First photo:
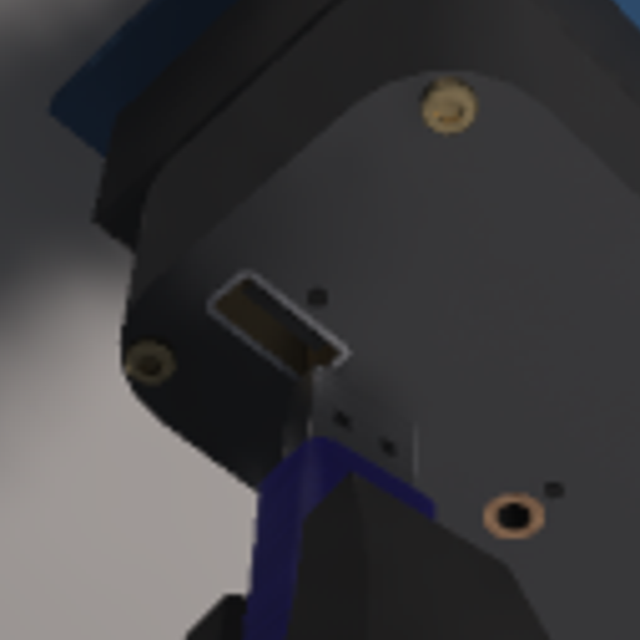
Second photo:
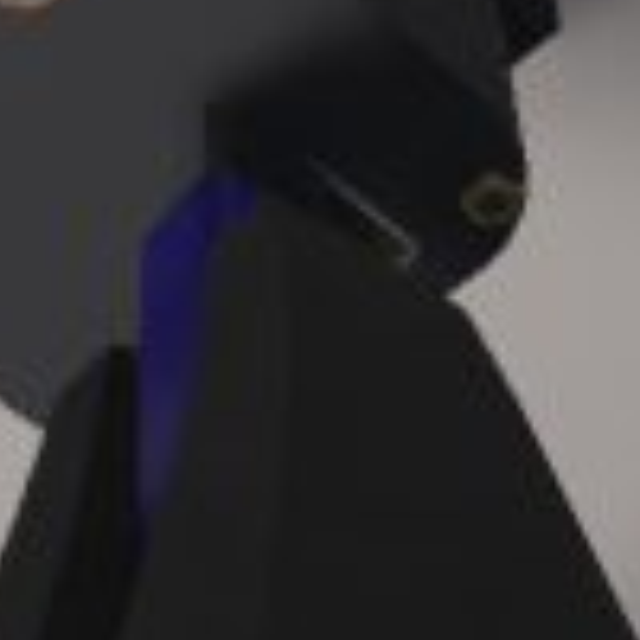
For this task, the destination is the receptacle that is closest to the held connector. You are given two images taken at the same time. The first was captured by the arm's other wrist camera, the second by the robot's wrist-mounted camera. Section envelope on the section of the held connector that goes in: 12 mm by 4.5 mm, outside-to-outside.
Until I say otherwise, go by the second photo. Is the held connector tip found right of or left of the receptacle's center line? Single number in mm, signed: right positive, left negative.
-6.6
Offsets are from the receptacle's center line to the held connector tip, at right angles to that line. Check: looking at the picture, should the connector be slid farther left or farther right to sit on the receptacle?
Farther right
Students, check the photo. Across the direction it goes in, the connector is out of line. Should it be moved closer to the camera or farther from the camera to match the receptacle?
Farther
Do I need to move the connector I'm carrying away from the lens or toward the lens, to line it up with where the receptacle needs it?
I need to move it away from the lens.
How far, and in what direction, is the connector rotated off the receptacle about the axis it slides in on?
7.3 degrees counterclockwise
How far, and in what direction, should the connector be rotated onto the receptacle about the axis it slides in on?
7.3 degrees clockwise
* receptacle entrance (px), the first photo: (278, 329)
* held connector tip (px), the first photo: (352, 406)
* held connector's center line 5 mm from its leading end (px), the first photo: (350, 442)
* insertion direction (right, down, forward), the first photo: [0.00, -0.59, 0.80]
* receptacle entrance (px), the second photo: (335, 223)
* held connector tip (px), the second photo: (247, 154)
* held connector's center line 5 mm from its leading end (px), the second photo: (249, 193)
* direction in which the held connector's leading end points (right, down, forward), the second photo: [-0.03, -0.52, 0.86]
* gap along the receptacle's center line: 1.5 mm
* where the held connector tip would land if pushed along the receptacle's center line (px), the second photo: (247, 142)
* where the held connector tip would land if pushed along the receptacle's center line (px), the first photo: (352, 396)
